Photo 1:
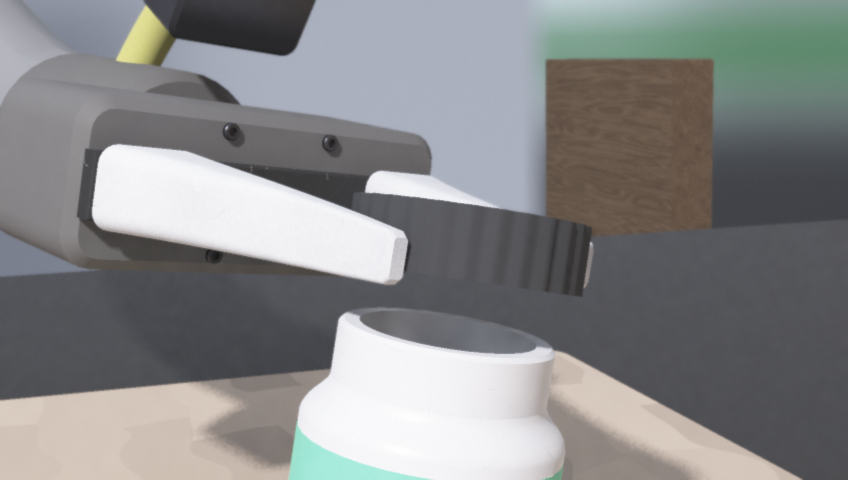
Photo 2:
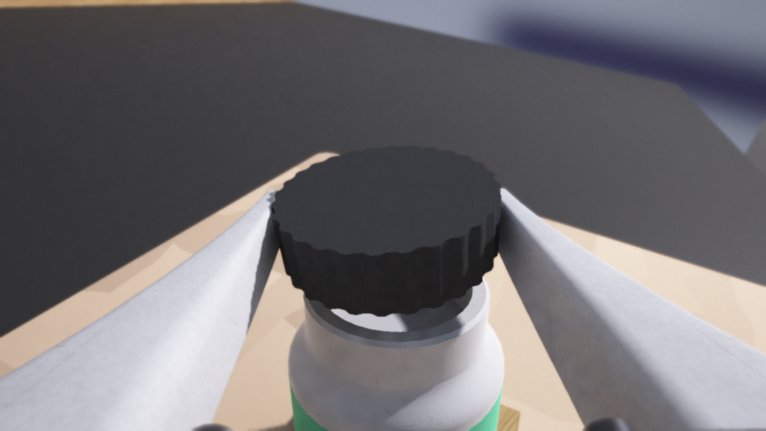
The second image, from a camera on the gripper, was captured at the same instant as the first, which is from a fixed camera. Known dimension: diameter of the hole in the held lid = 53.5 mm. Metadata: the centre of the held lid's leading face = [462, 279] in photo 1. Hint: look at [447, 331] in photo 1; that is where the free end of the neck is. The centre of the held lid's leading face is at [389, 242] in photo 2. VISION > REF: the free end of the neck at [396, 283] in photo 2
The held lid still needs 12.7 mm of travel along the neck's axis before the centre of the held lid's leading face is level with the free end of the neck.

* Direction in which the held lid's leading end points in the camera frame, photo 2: [0.08, 0.86, 0.51]
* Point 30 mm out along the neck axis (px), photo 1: [467, 206]
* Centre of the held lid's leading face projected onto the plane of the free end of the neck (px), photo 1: [454, 331]
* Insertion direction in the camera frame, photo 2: [0.00, 0.91, 0.41]
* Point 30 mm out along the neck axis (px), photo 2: [397, 182]
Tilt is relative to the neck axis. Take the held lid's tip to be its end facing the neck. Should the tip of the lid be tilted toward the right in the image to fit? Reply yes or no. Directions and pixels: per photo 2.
no
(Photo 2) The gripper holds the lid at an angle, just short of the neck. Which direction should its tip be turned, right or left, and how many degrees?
Left, 5 degrees
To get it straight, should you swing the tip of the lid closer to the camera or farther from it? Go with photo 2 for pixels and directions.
closer
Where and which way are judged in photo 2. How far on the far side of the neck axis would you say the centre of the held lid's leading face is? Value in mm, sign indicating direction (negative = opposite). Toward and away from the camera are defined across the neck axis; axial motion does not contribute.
0.1
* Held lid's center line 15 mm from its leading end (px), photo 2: [385, 193]
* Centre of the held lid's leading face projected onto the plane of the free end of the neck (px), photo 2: [389, 282]
